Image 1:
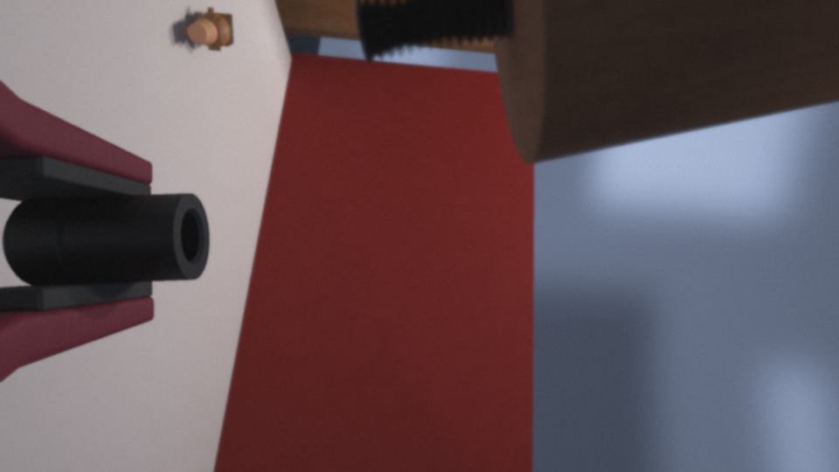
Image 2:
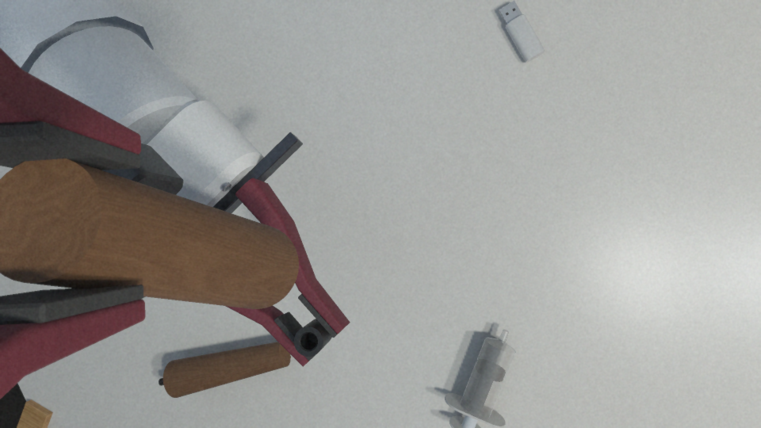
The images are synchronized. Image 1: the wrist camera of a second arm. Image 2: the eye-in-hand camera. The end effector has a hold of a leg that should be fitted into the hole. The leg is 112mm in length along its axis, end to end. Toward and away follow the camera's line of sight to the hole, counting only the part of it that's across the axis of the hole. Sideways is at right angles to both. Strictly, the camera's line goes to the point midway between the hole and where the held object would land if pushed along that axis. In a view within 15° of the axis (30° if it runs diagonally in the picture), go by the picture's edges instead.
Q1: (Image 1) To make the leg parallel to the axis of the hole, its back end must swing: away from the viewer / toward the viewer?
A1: away
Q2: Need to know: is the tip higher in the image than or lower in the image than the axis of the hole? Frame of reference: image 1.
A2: higher
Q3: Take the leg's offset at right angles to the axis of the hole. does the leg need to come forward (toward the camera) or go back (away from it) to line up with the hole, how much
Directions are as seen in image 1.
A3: back, 26 mm
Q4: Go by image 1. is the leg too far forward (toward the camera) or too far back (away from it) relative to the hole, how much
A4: too far forward, 26 mm
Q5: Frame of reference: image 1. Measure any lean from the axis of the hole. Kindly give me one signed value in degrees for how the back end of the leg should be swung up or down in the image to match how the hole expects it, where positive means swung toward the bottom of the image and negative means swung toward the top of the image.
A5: +7°
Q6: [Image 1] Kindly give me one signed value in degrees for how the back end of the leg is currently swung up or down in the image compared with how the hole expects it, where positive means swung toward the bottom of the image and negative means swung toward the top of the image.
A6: -7°
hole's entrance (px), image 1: [193, 236]
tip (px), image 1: [361, 31]
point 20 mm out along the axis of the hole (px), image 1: [326, 231]
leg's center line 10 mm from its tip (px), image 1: [465, 13]
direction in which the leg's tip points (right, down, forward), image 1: [-0.99, 0.14, 0.06]
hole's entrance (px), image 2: [308, 341]
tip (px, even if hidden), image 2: [270, 269]
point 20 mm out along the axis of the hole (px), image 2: [295, 352]
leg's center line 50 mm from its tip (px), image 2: [214, 256]
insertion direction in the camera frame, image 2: [0.10, 0.05, 0.99]
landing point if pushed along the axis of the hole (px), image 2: [291, 264]
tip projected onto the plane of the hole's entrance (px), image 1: [58, 39]
